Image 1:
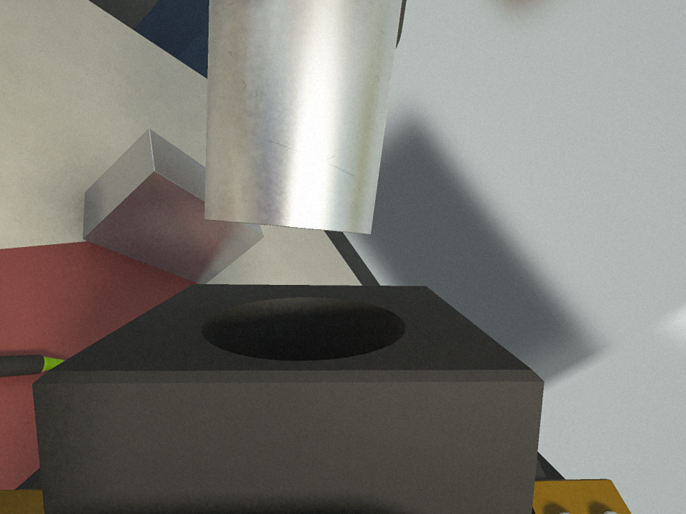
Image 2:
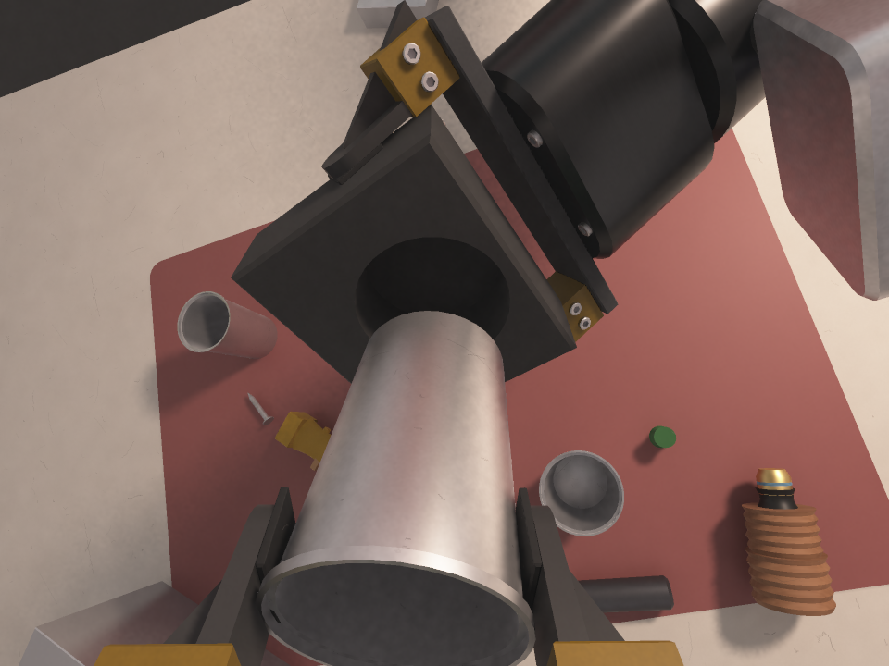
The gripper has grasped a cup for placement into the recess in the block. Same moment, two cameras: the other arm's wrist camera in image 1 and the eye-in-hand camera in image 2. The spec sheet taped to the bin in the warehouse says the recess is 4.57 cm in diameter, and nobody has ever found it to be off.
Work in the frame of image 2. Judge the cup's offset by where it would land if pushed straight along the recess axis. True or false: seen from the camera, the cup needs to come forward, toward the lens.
True
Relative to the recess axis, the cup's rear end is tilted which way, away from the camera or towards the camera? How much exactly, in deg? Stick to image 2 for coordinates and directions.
towards, 1 degree
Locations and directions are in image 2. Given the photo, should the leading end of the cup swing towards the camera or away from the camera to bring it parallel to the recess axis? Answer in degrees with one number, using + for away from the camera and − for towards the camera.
-1
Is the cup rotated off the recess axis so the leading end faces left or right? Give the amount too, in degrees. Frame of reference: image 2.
right, 6 degrees
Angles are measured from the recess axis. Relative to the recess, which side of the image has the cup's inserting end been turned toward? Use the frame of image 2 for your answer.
Right
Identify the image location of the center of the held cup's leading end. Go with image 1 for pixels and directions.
(290, 227)
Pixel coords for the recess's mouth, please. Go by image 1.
(306, 320)
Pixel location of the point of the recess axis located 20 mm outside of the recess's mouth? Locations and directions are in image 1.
(306, 234)
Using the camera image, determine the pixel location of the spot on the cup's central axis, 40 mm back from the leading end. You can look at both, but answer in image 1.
(304, 48)
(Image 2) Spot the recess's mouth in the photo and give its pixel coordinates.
(432, 306)
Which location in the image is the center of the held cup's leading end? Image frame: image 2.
(433, 368)
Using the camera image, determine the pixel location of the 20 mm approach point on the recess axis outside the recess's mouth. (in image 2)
(432, 351)
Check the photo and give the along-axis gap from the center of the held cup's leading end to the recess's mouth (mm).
22 mm
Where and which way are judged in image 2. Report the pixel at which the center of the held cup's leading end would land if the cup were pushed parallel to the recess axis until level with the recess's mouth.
(433, 319)
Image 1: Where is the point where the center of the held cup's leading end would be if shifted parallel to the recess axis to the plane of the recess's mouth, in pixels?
(290, 317)
